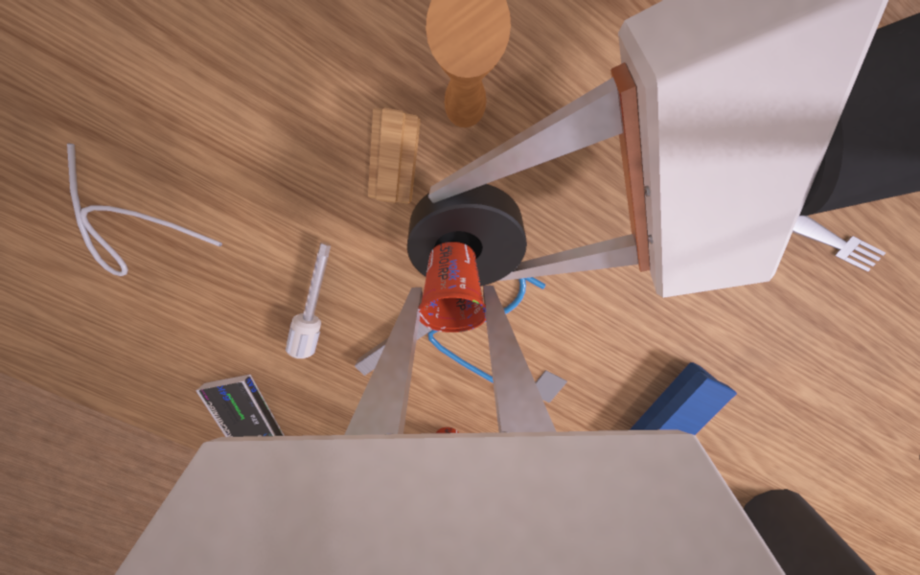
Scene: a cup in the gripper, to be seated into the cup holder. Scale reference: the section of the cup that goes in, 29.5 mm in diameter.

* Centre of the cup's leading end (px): (452, 258)
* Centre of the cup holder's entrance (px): (458, 249)
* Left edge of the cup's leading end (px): (429, 258)
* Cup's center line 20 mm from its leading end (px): (452, 282)
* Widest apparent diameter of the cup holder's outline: 48 px
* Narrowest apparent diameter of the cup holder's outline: 34 px
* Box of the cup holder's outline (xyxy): [434, 231, 482, 264]
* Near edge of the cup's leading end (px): (452, 242)
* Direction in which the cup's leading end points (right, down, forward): [-0.01, -0.82, 0.57]
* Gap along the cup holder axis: 4.3 mm
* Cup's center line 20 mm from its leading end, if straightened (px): (452, 282)
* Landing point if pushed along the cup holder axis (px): (452, 253)
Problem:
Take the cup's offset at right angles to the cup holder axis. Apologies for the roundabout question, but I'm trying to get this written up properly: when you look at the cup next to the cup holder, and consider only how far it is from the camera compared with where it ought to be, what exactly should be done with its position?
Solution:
Move it closer to the camera
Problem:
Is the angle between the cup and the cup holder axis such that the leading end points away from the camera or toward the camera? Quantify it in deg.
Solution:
Toward, 1°
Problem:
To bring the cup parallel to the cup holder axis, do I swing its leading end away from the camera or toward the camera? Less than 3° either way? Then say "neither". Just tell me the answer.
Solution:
neither
